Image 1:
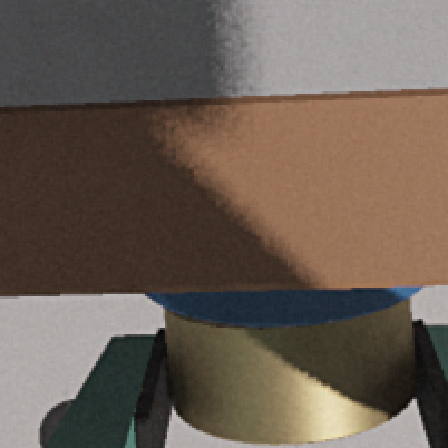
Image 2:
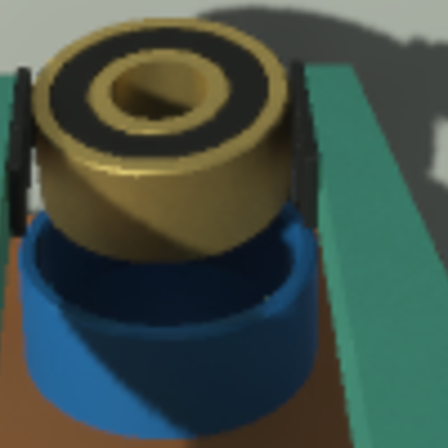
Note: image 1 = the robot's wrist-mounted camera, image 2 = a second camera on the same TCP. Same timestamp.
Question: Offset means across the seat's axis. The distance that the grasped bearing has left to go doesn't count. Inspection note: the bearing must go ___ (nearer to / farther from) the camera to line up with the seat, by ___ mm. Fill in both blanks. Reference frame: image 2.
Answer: Nearer to, 4.4 mm
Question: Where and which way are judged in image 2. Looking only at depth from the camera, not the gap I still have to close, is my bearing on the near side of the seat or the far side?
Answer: It's on the far side.
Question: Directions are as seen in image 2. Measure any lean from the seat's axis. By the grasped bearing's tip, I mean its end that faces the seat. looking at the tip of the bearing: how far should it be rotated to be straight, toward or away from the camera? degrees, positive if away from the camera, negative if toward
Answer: -7°
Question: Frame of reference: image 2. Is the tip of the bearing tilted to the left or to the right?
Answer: The tip is tilted to the right.
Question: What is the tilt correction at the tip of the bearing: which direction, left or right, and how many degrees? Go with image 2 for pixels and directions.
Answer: Left, 2°
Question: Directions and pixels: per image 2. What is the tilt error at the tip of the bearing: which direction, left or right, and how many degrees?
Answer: Right, 2°
